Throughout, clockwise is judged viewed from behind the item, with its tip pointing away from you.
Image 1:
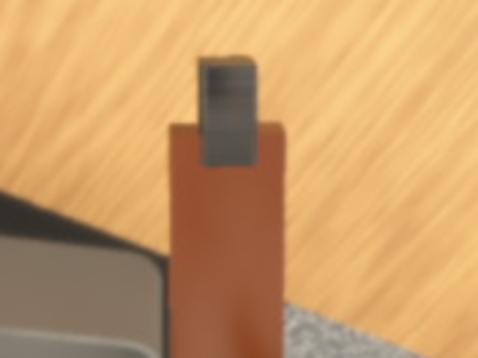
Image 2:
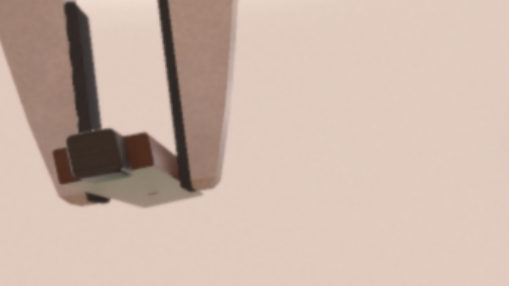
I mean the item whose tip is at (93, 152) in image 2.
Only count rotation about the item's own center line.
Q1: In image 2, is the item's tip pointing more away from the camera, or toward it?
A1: Toward

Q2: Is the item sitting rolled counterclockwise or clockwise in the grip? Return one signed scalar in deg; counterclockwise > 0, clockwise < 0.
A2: -5.2
